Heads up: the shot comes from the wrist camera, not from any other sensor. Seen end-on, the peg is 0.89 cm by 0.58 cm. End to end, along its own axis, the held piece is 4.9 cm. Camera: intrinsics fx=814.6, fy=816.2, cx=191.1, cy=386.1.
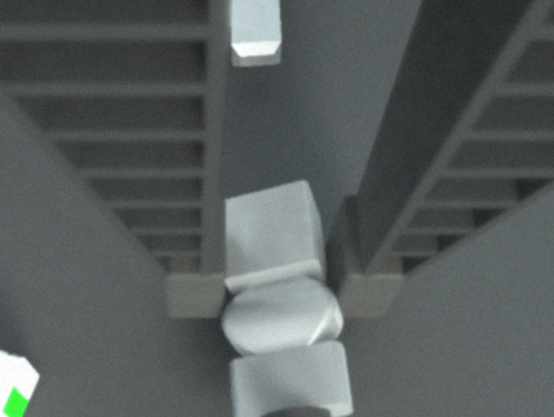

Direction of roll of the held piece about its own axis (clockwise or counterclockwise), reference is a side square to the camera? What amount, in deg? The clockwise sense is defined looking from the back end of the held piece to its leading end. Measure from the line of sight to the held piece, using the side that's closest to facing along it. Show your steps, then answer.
Across its leading end, its midline runs from (227, 220) to (313, 198)
Square to the camera, that would run from (225, 215) to (314, 203)
So it's rolled about 10° counterclockwise
So: Counterclockwise, 10 degrees
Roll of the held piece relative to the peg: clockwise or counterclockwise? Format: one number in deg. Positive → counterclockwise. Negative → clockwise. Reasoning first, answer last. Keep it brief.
Across its leading end, its midline runs from (227, 220) to (313, 198)
Matched to the peg, that would run from (225, 213) to (314, 205)
So it's rolled about 15° counterclockwise
So: +15
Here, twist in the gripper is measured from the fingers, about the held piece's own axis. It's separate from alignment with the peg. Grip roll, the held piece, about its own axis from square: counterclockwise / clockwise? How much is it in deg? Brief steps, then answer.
Across its leading end, its midline runs from (227, 220) to (313, 198)
Square in the fingers, that would run from (225, 211) to (314, 207)
So it's rolled about 19° counterclockwise
So: Counterclockwise, 19 degrees
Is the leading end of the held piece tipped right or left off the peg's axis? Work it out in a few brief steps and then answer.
Leading end at (269, 209)
30 mm back along its center line: (287, 368)
If it were straight, that would be at (277, 375)
The difference has a component of 10.4 px right
At about 6.29 px/mm, that's 10.4 / 6.29 = 1.7 mm
Its back end leans asin(1.7 / 30) = 3° that way, so its leading end points left
So: Left
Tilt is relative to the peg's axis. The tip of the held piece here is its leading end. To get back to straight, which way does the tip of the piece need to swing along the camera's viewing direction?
Toward the camera
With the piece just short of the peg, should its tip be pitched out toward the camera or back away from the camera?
Out toward the camera
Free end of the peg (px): (256, 60)
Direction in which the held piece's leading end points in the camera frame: [-0.06, -0.92, 0.39]
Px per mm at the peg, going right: 5.5
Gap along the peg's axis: 30.3 mm
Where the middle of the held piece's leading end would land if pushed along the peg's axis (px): (262, 62)
